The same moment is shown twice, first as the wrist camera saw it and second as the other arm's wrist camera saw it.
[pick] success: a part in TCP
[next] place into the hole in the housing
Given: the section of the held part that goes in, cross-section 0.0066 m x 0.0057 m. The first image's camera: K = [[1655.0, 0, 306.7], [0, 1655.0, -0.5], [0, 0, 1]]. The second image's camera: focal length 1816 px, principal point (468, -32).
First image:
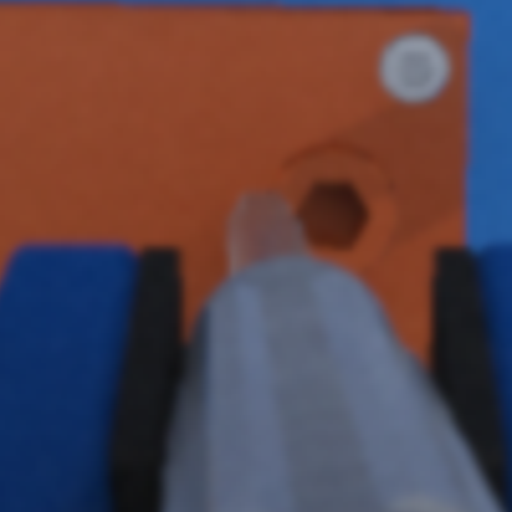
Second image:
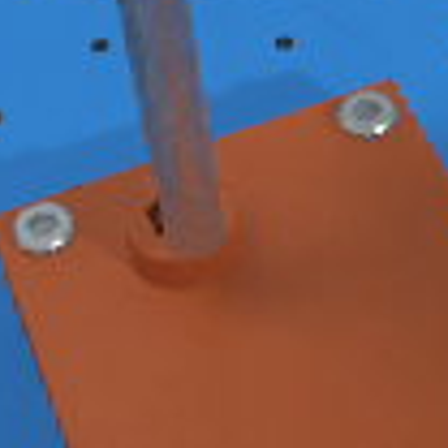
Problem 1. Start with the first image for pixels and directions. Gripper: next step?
Swing the part's rear end 4 deg to the left, pivoting on its tip. Move the part 6.6 mm to the right. Then slide it straight in.
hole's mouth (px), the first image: (332, 216)
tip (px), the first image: (261, 221)
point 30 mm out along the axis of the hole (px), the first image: (339, 283)
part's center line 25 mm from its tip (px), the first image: (274, 278)
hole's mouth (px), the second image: (178, 212)
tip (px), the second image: (196, 239)
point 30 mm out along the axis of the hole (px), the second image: (147, 28)
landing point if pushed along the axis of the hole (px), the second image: (199, 257)
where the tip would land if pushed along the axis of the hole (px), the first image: (262, 215)
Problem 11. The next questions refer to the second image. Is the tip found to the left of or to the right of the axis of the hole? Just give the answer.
right
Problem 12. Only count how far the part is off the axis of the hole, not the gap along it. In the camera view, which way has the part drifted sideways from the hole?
To the right
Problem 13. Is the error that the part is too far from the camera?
No
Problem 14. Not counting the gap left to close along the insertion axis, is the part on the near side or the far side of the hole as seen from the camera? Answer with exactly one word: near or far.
near
